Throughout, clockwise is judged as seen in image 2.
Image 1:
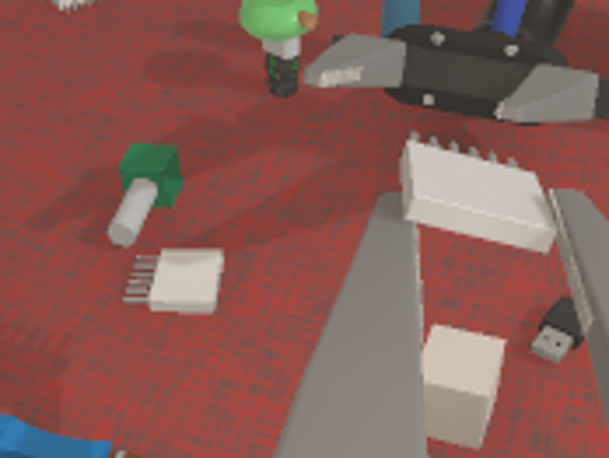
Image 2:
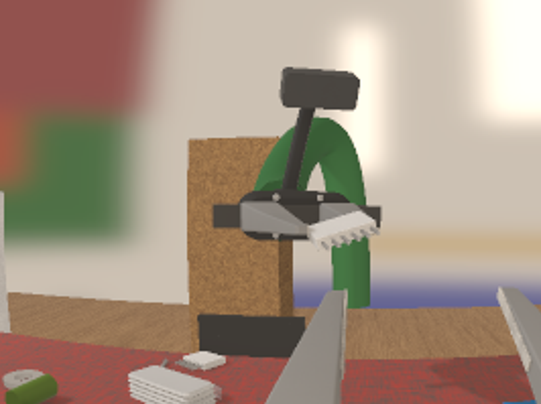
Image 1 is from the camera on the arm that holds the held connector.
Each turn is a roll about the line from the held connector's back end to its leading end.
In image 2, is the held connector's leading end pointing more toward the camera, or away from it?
Toward
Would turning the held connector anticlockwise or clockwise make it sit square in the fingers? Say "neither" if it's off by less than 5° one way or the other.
Clockwise
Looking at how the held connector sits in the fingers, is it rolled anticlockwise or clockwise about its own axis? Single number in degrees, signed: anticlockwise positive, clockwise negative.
+17
